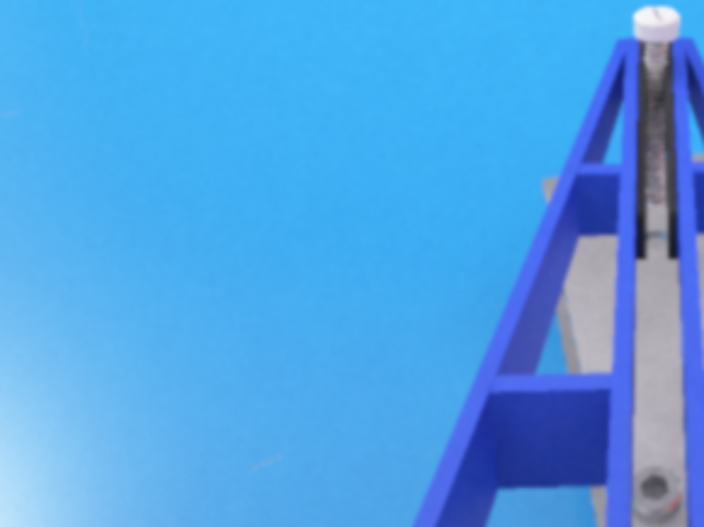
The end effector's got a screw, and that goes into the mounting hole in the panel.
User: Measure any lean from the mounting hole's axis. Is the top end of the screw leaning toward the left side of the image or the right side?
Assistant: Right side

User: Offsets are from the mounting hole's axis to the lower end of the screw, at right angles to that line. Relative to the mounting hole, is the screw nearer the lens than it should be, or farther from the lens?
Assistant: Nearer

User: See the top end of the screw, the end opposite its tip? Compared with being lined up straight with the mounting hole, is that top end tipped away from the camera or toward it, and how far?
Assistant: Away from the camera, 7 degrees.

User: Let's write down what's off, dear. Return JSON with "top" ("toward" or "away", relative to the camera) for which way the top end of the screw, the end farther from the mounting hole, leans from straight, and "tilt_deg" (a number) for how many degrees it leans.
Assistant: {"top": "away", "tilt_deg": 7}
